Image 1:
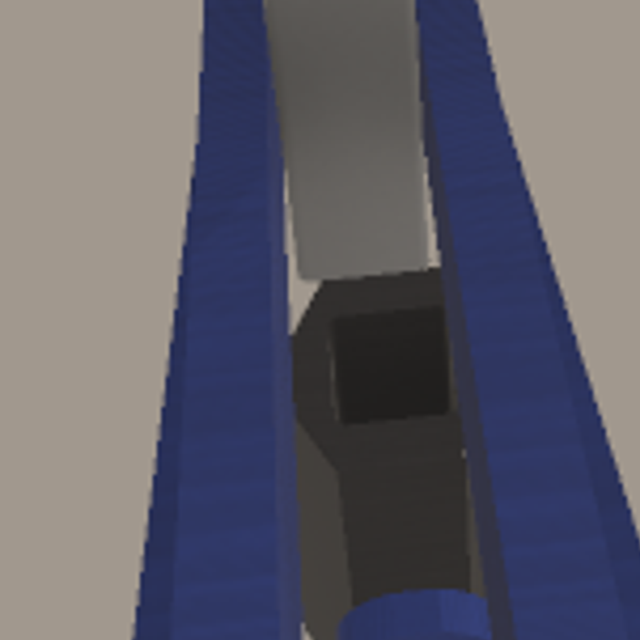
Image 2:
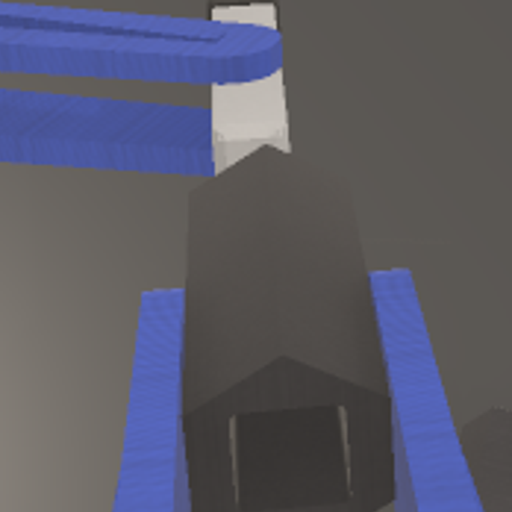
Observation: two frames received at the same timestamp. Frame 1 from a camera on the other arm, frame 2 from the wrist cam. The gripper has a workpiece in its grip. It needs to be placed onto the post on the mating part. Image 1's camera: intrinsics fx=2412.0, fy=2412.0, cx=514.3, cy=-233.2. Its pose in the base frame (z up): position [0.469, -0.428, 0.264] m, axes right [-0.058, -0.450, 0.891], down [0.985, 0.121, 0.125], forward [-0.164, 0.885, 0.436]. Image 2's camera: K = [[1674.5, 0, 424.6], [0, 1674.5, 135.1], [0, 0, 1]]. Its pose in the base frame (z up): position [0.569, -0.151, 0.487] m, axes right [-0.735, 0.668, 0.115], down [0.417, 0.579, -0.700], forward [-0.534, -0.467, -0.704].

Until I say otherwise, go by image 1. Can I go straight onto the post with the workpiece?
No. Shift the workpiece 1.5 mm left and 1.9 mm toward the camera. Then guide it straight on.

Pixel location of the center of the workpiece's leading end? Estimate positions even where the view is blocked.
(391, 364)

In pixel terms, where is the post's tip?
(360, 232)

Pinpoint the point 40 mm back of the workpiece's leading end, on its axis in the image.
(409, 583)

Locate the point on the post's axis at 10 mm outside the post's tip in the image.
(367, 303)

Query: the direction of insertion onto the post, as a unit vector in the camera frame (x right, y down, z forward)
[0.00, -0.69, -0.72]

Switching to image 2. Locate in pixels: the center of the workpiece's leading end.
(272, 226)

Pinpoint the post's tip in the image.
(252, 162)

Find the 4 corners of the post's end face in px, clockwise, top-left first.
(218, 136), (281, 131), (285, 188), (223, 194)

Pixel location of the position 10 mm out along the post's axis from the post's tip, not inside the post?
(254, 194)

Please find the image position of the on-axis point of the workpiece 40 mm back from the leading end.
(287, 413)

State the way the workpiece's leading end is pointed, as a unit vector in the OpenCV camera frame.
[-0.12, -0.37, 0.92]

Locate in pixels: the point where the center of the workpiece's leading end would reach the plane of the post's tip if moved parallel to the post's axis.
(266, 149)

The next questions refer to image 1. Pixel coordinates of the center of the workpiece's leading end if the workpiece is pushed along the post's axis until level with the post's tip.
(379, 208)
